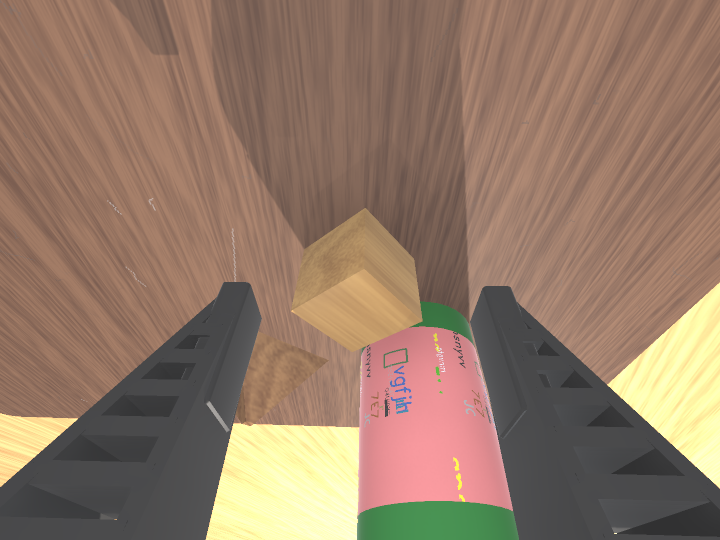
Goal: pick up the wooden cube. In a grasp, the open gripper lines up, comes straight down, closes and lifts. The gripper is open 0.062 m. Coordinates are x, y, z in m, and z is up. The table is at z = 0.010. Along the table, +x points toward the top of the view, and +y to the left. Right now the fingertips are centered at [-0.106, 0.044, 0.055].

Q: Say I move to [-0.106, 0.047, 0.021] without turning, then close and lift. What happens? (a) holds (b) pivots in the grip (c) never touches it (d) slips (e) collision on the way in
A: d

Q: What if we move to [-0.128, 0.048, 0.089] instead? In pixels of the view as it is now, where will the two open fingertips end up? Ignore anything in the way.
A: [228, 456] and [469, 462]

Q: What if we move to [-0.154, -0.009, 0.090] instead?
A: [435, 493] and [641, 499]

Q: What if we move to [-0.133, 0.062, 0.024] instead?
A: [245, 285] and [398, 287]

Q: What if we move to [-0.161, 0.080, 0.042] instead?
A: [209, 359] and [353, 361]
